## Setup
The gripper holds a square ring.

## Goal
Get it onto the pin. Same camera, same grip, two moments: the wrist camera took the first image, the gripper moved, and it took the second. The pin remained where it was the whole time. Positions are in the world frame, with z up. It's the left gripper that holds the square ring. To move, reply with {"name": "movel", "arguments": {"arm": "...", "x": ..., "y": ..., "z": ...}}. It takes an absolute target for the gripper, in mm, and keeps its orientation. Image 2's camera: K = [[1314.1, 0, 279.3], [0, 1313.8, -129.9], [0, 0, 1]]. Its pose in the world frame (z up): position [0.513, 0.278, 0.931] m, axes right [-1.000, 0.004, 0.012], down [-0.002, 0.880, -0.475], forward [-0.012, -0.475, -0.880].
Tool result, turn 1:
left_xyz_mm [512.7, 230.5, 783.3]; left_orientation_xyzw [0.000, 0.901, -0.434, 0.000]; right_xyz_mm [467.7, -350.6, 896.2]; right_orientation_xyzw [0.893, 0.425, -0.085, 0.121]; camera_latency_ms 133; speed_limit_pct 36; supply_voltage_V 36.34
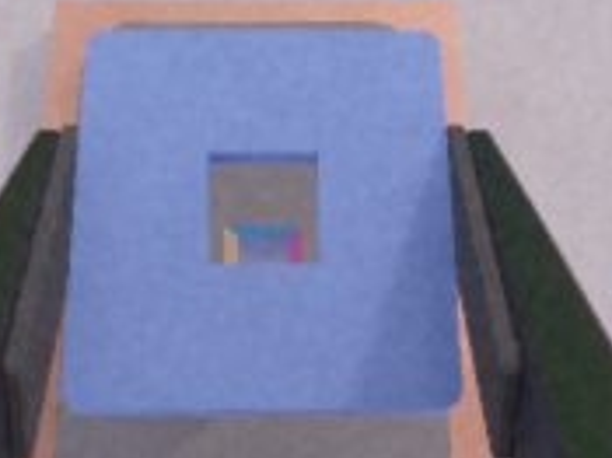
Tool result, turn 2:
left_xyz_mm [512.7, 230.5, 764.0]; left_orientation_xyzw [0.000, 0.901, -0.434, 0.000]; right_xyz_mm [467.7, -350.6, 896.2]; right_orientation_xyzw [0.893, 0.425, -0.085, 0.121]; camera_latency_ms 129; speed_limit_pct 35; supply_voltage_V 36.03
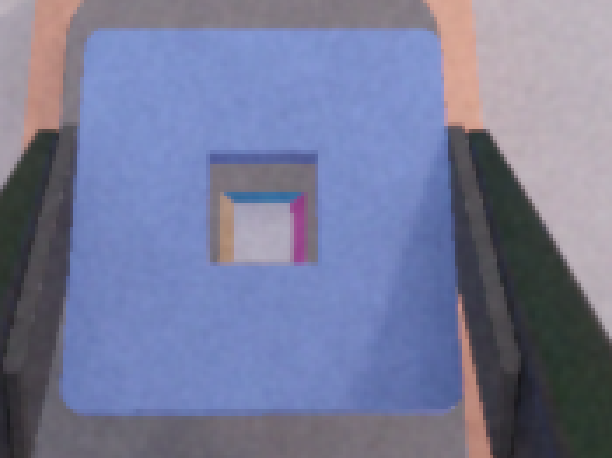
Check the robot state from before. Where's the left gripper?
[512.7, 230.5, 764.0]
